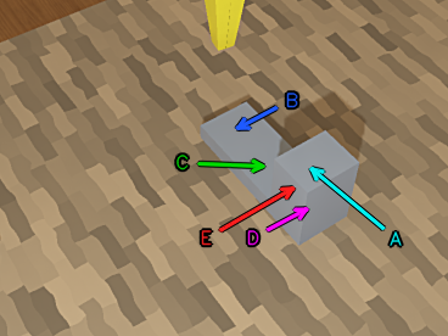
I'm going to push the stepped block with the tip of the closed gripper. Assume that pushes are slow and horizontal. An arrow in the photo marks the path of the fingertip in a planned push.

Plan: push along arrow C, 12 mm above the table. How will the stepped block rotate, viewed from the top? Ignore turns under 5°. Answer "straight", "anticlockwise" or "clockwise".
clockwise
